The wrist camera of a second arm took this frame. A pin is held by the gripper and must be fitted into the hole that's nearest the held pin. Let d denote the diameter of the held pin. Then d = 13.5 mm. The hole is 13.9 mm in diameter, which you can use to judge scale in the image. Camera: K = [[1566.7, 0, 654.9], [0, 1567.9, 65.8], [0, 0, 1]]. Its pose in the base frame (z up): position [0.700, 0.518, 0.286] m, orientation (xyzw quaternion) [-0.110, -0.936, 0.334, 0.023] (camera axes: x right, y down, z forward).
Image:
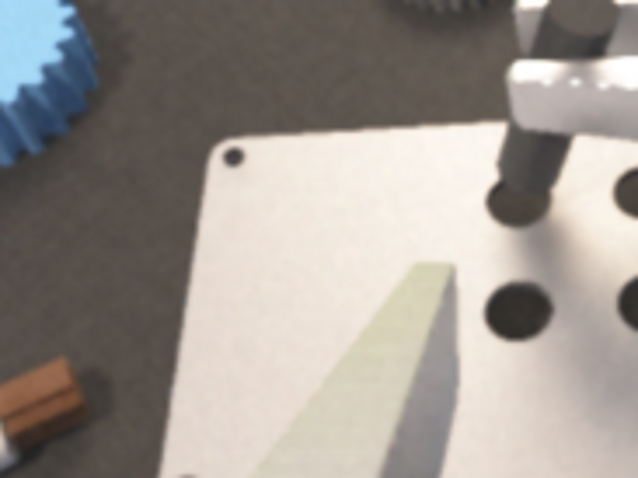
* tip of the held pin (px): (528, 167)
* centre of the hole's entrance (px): (518, 200)
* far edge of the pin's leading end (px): (524, 140)
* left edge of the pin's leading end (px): (495, 167)
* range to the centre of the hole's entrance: 32.5 cm
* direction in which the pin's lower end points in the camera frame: [-0.26, 0.62, 0.74]
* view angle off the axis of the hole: 35°
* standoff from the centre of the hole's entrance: 9.1 mm
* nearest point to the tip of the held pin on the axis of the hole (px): (514, 174)
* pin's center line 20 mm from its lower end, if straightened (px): (518, 106)
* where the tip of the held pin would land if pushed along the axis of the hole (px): (532, 193)
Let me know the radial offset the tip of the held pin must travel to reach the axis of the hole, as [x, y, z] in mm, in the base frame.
[3.1, 1.0, 0.0]
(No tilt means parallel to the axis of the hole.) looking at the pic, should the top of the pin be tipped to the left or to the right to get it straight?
left
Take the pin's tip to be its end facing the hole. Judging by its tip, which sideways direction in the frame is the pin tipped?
Left
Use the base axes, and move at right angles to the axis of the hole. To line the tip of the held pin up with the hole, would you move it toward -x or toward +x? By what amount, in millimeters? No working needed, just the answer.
3.1 mm +x
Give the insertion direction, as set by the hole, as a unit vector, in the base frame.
[0.00, 0.00, -1.00]
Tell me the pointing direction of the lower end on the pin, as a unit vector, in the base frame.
[0.28, -0.05, -0.96]
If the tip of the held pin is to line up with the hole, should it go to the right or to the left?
left
